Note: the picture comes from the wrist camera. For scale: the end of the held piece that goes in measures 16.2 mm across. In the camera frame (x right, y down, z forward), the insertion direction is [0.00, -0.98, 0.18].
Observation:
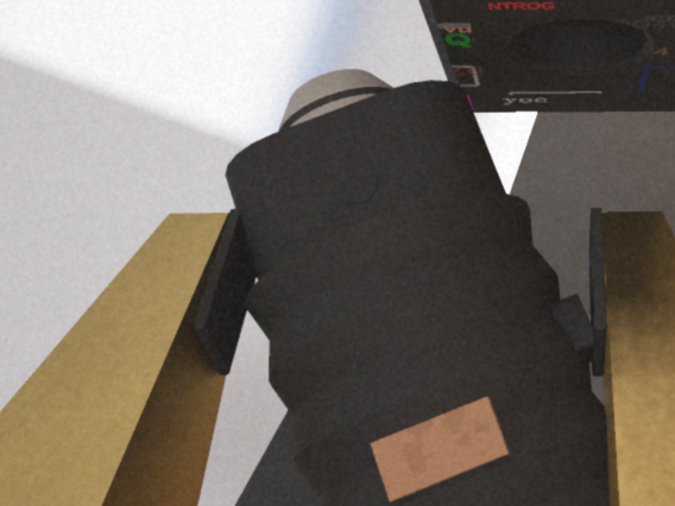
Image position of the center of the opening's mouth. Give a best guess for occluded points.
(579, 49)

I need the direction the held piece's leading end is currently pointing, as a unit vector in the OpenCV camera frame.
[-0.36, -0.89, 0.27]

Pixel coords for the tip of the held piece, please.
(333, 94)

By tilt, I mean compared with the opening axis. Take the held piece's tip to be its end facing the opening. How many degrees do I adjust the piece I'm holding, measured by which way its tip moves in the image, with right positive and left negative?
20.9°

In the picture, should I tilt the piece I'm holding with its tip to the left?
No

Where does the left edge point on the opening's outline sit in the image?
(511, 46)

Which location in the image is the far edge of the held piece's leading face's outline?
(340, 113)

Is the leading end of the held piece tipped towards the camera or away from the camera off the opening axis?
Away

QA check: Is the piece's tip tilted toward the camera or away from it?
The tip is tilted 8.5° away from the camera.

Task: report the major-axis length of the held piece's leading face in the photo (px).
91 px

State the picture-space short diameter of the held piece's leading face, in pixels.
42 px

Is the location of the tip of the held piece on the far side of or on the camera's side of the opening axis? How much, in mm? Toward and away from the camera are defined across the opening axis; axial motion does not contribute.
Far side, 5.7 mm

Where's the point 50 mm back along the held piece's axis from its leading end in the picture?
(473, 483)

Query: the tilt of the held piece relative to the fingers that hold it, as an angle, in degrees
33.0 degrees

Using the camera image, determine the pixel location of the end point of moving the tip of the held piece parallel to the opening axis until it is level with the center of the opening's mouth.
(334, 57)

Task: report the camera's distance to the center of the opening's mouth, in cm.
11.2 cm

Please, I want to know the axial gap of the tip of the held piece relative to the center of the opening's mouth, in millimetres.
4.8 mm
